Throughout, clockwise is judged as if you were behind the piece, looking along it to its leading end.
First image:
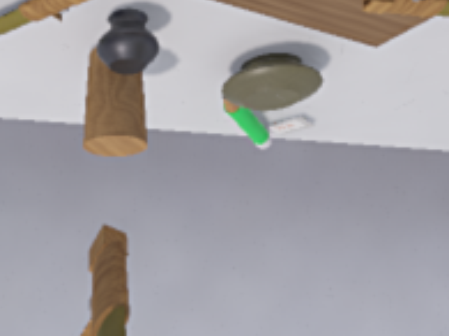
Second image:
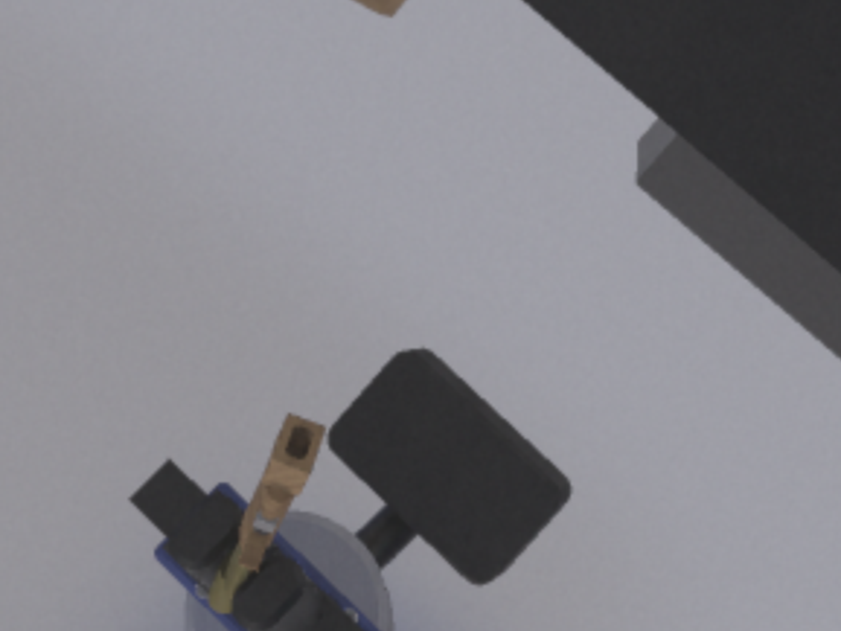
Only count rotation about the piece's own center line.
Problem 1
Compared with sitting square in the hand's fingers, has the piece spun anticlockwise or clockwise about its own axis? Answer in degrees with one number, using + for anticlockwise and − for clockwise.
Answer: -26

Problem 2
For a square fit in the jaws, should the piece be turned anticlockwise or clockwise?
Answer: anticlockwise

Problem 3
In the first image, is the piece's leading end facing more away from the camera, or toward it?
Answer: away
